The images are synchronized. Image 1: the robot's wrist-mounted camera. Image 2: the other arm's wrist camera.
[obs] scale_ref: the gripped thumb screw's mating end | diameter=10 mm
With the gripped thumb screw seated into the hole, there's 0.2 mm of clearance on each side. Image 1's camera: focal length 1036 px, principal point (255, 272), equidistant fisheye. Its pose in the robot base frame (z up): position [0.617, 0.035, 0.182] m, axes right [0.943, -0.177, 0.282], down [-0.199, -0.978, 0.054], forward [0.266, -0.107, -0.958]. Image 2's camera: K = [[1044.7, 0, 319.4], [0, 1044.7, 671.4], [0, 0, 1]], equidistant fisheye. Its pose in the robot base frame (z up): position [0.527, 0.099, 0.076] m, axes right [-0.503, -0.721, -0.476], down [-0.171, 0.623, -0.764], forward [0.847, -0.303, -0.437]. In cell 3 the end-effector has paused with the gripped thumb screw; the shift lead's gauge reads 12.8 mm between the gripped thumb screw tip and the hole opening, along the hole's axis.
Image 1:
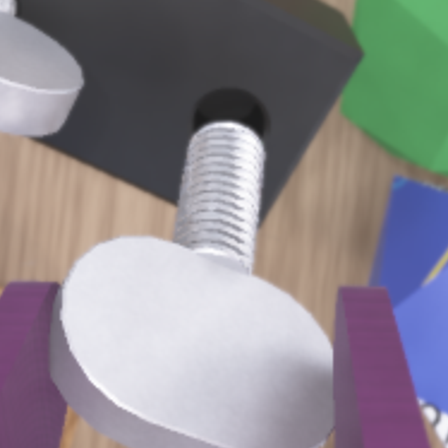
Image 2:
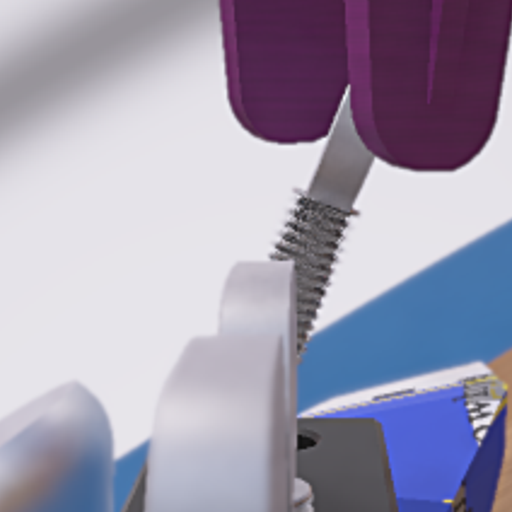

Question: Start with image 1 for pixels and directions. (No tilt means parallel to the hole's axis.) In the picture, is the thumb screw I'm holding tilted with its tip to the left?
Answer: No

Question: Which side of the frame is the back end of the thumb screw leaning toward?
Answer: Left

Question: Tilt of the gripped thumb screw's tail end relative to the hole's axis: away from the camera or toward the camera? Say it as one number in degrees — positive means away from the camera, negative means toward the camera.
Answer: 19

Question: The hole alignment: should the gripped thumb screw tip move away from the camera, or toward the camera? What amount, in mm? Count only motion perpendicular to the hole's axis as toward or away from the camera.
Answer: away, 1.9 mm

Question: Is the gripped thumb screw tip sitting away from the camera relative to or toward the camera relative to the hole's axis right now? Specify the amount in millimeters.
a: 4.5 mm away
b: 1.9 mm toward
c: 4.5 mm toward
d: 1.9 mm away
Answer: b
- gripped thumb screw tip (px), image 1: (226, 149)
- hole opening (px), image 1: (228, 127)
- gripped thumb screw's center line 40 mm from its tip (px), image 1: (191, 411)
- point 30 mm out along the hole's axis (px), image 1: (237, 221)
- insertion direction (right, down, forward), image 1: [-0.06, -0.48, 0.87]
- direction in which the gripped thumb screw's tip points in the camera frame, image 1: [0.07, -0.75, 0.66]
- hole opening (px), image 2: (279, 438)
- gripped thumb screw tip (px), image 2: (268, 351)
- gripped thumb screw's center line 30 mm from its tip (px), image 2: (349, 143)
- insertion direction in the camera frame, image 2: [0.00, 0.87, 0.50]
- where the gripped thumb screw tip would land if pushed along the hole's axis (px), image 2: (269, 442)
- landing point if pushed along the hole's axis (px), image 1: (223, 115)
